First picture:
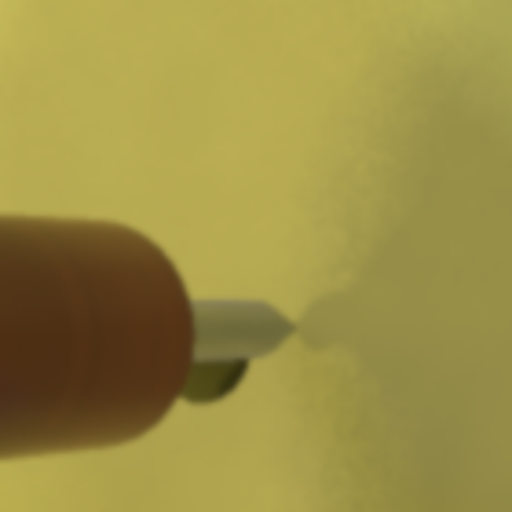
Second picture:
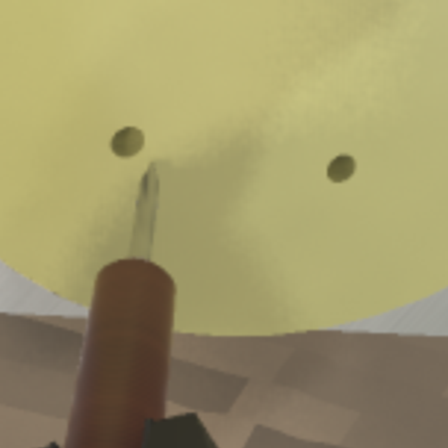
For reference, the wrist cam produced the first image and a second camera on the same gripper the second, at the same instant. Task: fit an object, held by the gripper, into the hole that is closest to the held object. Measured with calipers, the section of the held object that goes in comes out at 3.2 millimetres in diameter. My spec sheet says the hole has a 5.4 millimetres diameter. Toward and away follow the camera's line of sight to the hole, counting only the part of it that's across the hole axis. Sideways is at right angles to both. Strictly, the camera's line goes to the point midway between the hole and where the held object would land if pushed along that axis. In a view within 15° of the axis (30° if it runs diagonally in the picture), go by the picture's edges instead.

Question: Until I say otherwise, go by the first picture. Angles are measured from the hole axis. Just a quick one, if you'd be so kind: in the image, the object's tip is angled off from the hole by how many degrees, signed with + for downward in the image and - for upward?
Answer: -17°
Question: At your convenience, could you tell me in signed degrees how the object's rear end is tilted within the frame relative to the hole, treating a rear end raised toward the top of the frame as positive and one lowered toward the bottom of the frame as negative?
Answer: -17°
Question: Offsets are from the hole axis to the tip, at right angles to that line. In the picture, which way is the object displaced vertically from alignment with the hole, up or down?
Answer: Up
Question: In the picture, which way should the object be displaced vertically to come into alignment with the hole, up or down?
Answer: Down
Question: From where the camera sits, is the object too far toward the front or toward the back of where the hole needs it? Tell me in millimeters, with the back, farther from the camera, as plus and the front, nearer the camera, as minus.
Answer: -3 mm
